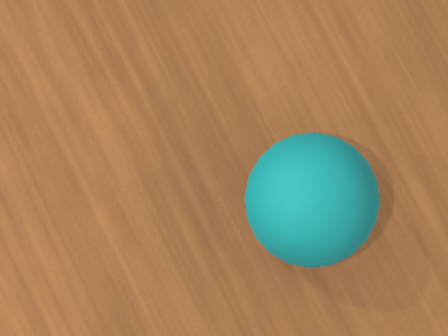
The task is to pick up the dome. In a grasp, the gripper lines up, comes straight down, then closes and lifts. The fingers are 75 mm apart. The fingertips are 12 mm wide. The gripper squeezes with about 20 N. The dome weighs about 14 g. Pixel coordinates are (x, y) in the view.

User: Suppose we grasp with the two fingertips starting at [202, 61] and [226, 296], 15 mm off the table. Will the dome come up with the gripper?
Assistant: No.
